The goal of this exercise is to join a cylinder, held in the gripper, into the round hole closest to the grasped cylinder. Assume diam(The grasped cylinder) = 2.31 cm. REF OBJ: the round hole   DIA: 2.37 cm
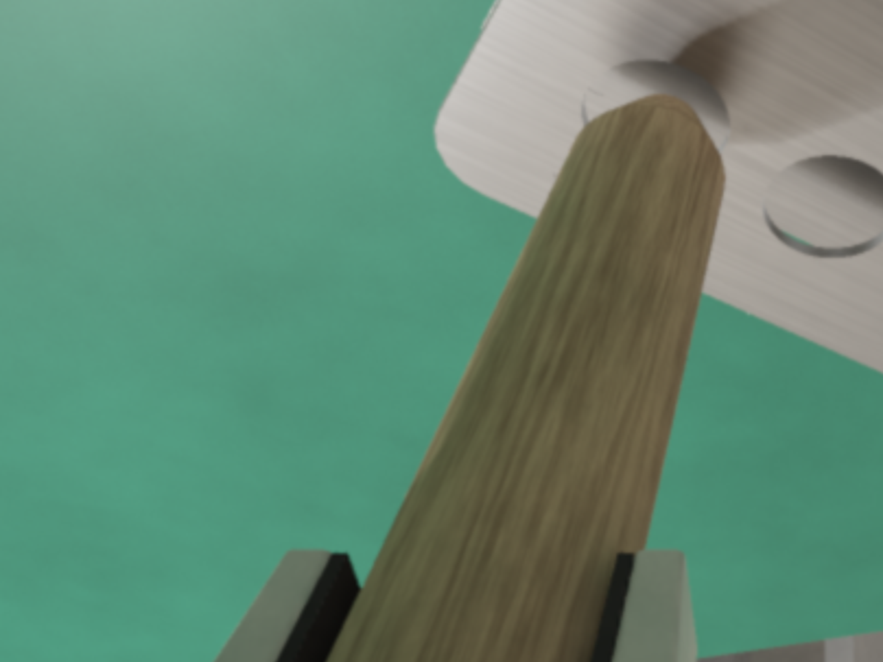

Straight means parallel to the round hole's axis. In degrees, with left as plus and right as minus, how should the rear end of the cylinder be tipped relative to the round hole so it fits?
-3°
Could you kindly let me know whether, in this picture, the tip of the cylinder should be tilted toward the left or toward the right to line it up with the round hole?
The tip should be tilted toward the left.
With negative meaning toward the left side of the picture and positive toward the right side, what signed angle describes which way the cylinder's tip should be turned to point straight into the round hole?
-3°
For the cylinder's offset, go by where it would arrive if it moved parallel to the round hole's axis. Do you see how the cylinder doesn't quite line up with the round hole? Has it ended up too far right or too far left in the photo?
It's ended up too far right.
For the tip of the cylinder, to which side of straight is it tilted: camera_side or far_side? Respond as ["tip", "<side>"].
["tip", "far_side"]
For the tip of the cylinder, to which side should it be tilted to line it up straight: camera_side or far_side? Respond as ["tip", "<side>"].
["tip", "camera_side"]
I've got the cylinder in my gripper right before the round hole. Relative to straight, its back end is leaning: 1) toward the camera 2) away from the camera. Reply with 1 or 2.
1
